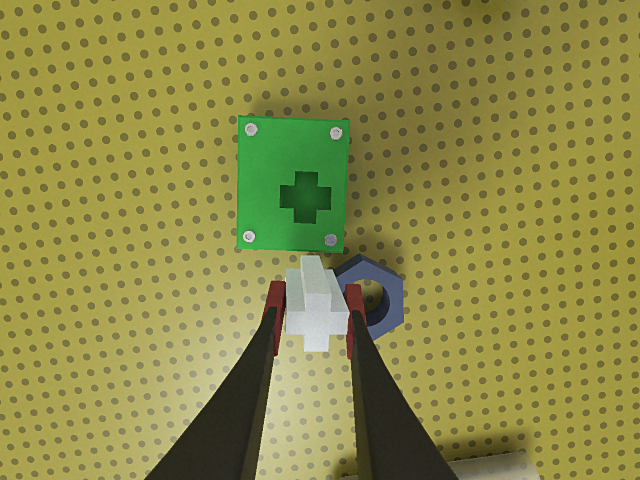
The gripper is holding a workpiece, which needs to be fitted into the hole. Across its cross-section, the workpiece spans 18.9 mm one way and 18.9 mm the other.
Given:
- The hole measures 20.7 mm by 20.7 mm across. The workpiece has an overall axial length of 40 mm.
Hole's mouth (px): (305, 197)
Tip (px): (309, 277)
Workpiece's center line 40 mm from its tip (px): (317, 322)
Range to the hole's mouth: 14.5 cm

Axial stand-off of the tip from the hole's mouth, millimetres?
Can't tell exactly when looking along the axis: about 0 to 9 mm. A side view would settle it.
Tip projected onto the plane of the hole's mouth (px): (309, 276)
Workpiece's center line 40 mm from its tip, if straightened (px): (304, 309)

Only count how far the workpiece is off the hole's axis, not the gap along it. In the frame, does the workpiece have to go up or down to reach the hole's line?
It has to go up in the frame.

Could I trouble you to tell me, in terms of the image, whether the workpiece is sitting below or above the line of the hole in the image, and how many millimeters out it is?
Below, 32.4 mm

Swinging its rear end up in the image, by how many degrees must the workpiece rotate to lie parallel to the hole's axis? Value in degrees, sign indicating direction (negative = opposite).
6.0

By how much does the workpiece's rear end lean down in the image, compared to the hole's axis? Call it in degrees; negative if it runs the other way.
6.0

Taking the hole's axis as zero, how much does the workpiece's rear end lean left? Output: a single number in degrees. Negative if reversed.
-5.4

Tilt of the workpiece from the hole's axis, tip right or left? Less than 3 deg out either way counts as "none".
Left
